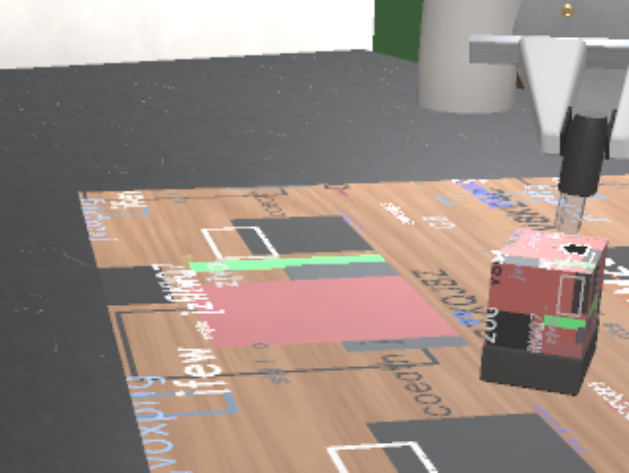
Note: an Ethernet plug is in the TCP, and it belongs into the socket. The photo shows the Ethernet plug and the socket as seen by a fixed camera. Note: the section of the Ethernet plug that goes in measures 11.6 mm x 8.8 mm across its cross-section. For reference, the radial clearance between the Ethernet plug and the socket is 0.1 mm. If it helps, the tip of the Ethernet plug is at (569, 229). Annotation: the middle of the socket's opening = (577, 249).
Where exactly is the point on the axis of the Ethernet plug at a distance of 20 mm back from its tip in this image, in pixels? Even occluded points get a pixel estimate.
(579, 177)
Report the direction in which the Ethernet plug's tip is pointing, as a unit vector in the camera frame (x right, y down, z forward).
[-0.06, 0.92, 0.39]
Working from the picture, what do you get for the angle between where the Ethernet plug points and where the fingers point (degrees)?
65.7
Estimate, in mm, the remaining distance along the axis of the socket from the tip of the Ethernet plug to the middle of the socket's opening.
9.2 mm
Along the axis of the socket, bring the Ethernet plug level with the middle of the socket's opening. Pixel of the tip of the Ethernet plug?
(566, 253)
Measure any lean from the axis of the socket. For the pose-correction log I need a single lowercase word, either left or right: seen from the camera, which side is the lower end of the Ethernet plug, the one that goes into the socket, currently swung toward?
left
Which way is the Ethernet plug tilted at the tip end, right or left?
Left
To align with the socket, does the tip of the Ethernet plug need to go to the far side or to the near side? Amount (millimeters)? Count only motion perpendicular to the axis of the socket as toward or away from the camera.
Hard to tell from this view: probably between 0.0 mm and 12.0 mm to the far side. A closer look or another angle would help.
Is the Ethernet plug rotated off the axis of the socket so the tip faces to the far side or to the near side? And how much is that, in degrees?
1.1 degrees to the far side
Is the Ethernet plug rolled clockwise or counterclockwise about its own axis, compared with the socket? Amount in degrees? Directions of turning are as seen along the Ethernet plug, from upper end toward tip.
Hard to tell from this view: somewhere between 8.0 degrees clockwise and 21.0 degrees counterclockwise. I'd look again from closer, or from another side.
